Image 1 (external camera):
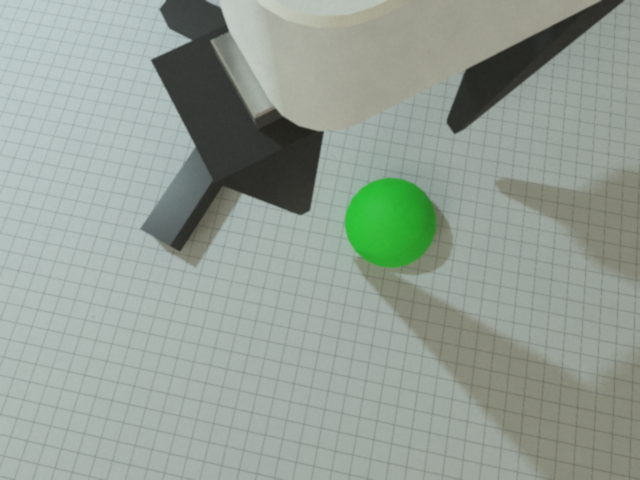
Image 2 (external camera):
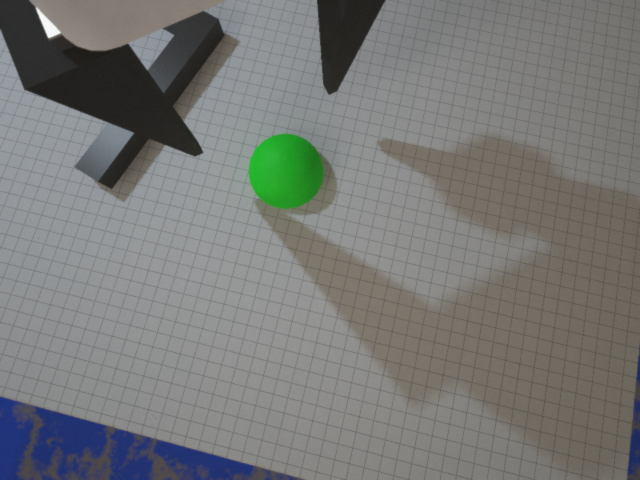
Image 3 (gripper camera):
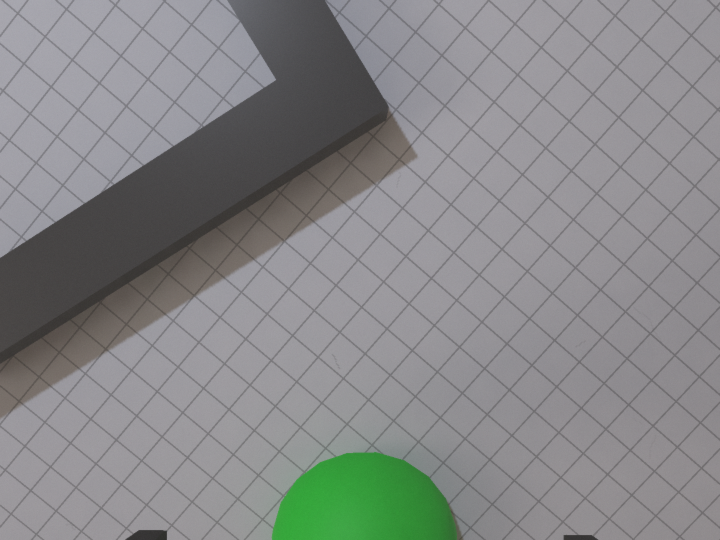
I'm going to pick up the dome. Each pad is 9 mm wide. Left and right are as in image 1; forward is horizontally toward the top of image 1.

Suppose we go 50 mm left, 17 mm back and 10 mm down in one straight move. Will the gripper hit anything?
No
